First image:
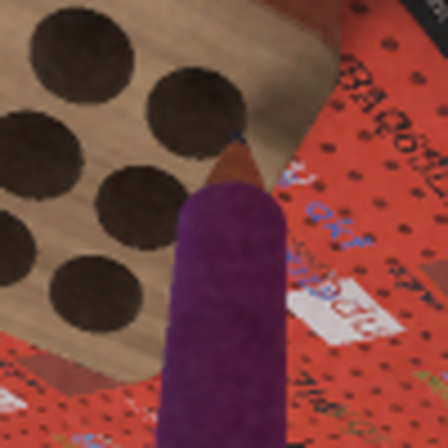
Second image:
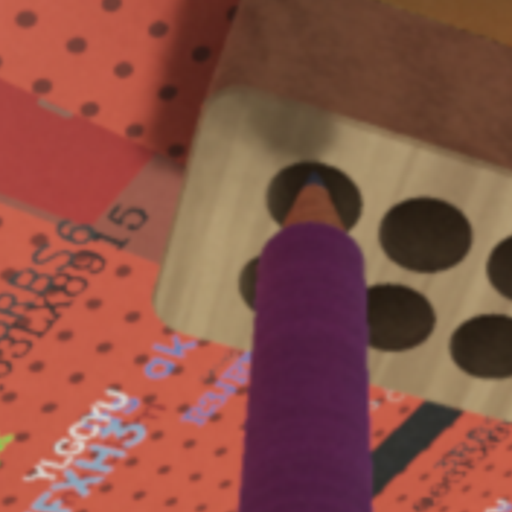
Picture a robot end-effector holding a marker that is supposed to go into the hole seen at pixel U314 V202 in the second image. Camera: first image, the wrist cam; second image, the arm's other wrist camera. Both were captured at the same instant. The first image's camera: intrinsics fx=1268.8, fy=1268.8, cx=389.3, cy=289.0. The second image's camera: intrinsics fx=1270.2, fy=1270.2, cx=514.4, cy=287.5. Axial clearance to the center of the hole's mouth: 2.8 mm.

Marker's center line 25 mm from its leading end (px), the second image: (312, 261)
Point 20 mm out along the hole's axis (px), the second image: (300, 272)
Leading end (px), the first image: (237, 133)

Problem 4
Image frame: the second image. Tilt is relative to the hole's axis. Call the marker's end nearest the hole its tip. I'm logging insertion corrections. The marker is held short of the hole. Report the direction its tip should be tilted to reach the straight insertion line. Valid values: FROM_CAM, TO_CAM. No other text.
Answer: TO_CAM
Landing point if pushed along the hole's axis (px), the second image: (316, 168)
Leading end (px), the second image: (314, 177)
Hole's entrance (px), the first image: (196, 114)
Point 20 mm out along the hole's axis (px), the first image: (186, 169)
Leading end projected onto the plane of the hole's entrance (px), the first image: (238, 126)
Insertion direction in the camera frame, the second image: [-0.01, -0.62, 0.78]
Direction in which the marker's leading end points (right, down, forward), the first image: [-0.06, -0.63, 0.78]
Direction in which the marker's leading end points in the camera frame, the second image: [-0.11, -0.59, 0.80]
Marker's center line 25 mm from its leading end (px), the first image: (233, 221)

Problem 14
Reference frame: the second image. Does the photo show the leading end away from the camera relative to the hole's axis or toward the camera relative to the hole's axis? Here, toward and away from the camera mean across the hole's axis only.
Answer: Toward

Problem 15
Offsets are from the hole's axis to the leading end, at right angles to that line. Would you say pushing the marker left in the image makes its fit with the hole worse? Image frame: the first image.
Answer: No

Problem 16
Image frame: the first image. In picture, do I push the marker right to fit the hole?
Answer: No
